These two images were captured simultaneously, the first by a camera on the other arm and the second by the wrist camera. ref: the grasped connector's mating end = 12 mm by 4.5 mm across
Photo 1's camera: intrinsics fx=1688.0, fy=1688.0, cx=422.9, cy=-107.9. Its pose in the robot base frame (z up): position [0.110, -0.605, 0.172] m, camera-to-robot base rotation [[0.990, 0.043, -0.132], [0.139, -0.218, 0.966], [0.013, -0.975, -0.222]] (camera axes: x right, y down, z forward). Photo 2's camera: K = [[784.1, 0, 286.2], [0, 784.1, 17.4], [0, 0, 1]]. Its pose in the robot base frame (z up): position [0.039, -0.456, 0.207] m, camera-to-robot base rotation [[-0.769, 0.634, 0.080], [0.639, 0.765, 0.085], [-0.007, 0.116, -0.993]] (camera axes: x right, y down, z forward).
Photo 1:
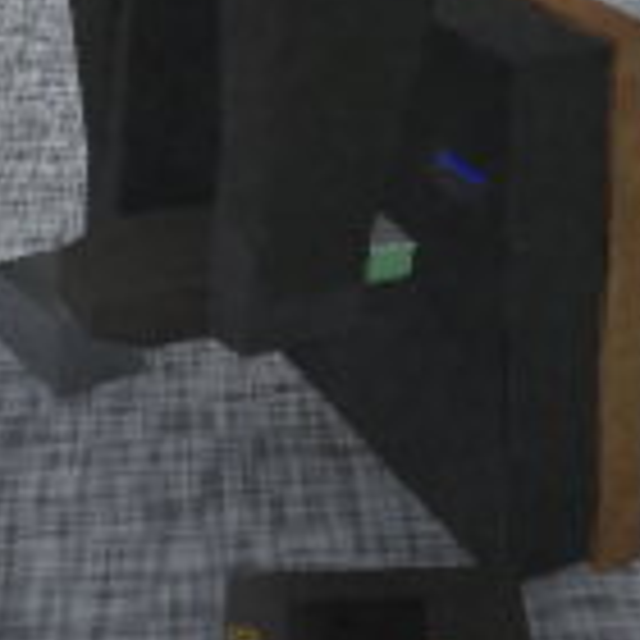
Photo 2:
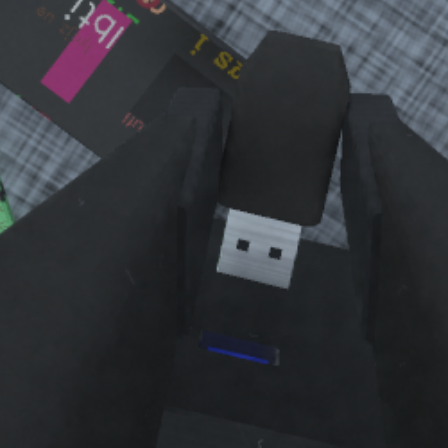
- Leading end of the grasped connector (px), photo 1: [388, 236]
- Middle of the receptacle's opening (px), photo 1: [456, 176]
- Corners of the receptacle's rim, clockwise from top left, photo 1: [432, 139], [483, 174], [482, 215], [431, 179]
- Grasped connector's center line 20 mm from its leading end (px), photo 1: [238, 262]
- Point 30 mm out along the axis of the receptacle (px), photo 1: [230, 221]
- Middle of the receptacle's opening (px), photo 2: [239, 347]
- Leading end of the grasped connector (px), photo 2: [254, 275]
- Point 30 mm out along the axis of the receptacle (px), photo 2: [285, 167]
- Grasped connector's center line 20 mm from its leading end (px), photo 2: [278, 160]
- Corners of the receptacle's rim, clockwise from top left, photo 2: [201, 329], [279, 348], [278, 366], [197, 347]
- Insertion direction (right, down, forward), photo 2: [-0.24, 0.96, 0.11]
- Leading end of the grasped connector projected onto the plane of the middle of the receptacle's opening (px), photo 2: [240, 328]
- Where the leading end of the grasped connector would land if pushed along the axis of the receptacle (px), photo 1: [456, 221]

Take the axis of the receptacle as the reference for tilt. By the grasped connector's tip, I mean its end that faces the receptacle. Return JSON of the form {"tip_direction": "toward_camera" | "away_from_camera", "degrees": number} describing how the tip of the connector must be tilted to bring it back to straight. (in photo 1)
{"tip_direction": "toward_camera", "degrees": 3.4}

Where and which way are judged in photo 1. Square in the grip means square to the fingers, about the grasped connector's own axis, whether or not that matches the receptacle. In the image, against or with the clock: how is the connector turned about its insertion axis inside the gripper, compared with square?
with the clock

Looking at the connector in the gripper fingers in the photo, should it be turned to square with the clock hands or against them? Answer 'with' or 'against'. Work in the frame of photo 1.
against

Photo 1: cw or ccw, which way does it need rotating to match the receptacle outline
ccw

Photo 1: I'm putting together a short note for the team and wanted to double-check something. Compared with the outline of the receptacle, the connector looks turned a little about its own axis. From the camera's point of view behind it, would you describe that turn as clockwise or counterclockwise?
Clockwise

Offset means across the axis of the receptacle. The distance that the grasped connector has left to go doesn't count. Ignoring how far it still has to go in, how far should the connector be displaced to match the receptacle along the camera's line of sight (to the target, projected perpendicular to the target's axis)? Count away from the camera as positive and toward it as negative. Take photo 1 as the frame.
-2.4 mm

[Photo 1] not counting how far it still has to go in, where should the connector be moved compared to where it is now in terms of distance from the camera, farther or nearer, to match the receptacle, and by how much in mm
nearer, 2.4 mm

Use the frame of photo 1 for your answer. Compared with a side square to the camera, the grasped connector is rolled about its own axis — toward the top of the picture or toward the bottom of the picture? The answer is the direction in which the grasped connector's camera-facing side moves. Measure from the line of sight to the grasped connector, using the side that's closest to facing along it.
Down

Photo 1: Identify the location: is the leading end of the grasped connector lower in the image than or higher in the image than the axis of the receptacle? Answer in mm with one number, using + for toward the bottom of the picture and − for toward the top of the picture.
5.3

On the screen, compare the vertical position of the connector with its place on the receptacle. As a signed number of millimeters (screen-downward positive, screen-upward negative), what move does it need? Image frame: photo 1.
-5.3 mm
